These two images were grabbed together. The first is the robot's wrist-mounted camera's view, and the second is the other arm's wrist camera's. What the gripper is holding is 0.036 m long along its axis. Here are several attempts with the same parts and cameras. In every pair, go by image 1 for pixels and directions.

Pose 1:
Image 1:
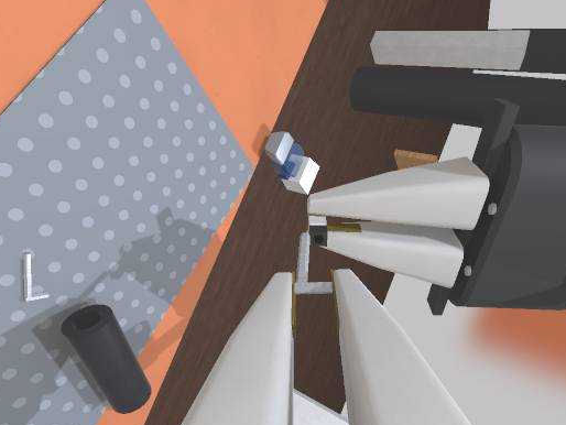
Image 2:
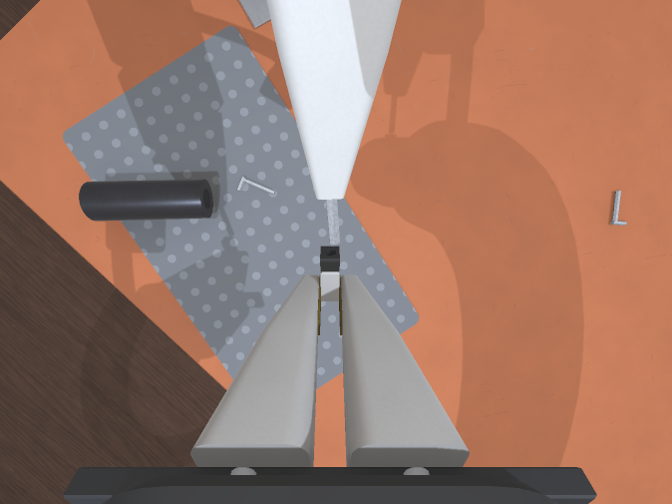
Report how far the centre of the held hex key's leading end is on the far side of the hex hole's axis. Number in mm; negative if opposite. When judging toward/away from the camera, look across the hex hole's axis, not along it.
-3
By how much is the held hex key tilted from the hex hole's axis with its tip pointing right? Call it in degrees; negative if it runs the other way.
3.9
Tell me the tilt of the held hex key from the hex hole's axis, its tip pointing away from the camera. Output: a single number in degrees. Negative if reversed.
-4.2

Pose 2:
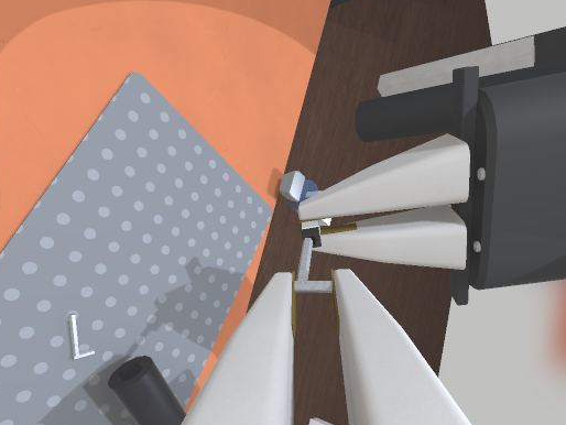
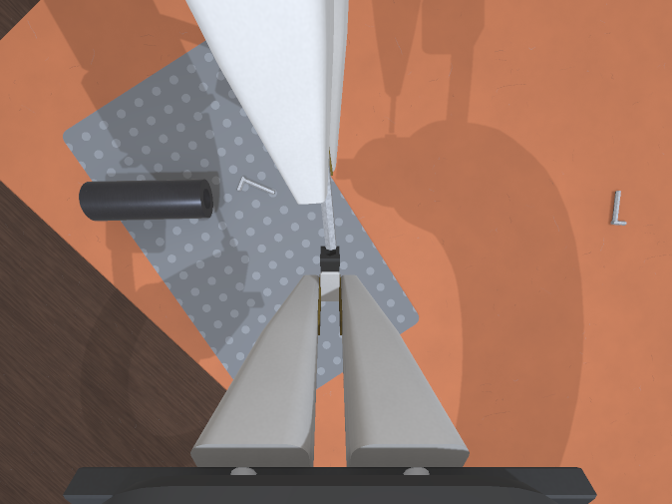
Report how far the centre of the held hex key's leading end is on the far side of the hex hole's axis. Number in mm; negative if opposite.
0
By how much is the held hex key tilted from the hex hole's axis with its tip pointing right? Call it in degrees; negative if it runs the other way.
4.4
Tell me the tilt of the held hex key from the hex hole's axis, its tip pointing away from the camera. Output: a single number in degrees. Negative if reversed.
-6.0

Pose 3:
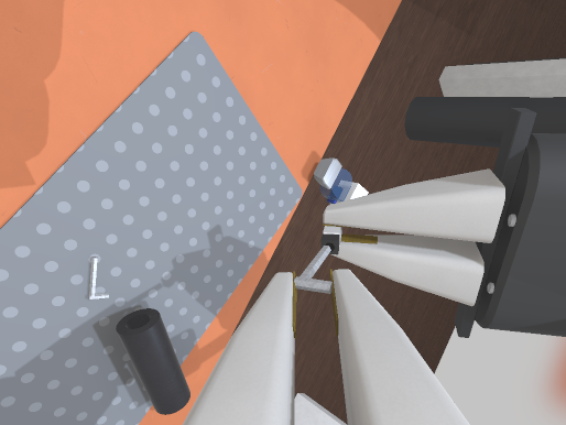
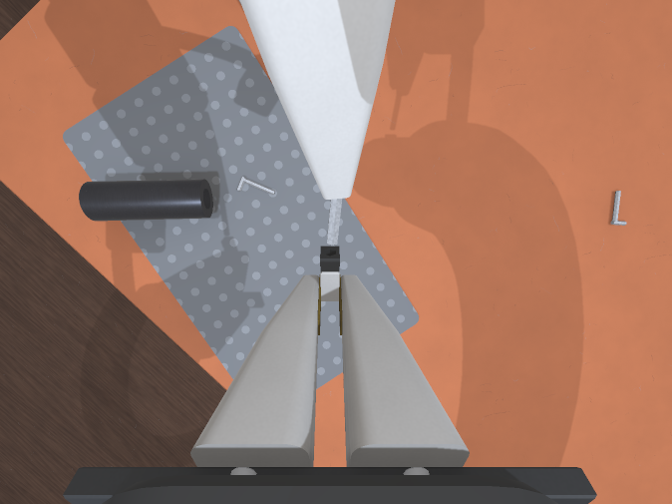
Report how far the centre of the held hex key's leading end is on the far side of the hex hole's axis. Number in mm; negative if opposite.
-1
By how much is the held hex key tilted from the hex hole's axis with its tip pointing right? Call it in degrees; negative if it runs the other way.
11.0
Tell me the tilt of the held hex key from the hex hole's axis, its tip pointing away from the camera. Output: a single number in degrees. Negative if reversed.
3.3

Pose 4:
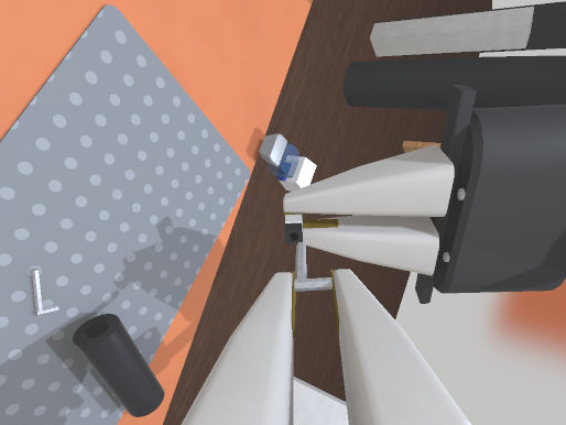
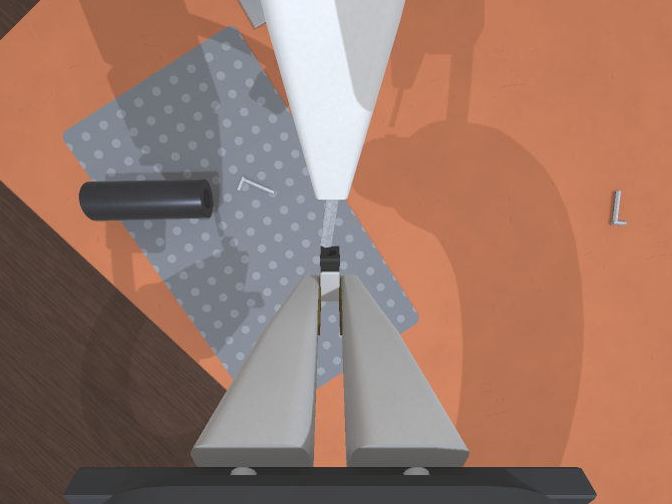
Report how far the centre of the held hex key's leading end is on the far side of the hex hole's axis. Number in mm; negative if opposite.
1
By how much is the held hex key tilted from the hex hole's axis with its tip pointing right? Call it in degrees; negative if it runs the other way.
0.8
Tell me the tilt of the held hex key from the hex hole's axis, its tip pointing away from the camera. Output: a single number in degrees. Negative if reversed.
7.1

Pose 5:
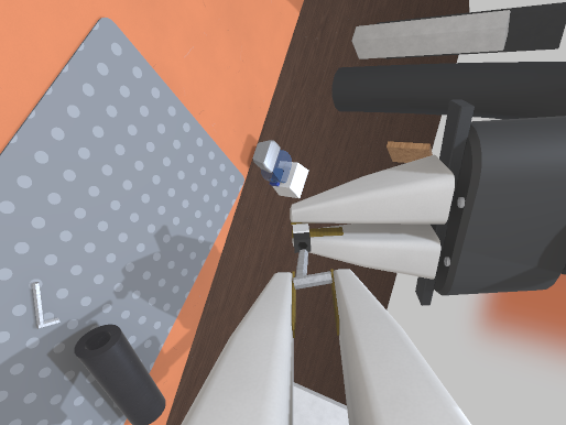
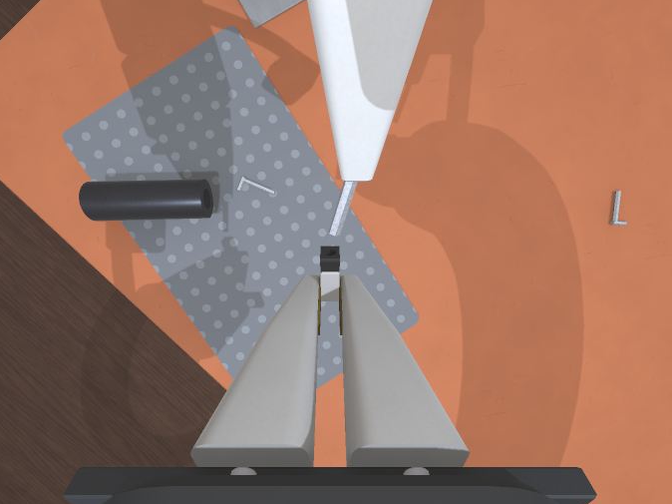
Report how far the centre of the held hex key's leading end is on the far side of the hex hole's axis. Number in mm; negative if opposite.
-1
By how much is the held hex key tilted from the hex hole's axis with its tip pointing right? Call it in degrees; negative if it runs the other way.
3.8
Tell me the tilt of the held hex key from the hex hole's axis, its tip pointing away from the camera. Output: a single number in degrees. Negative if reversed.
15.8
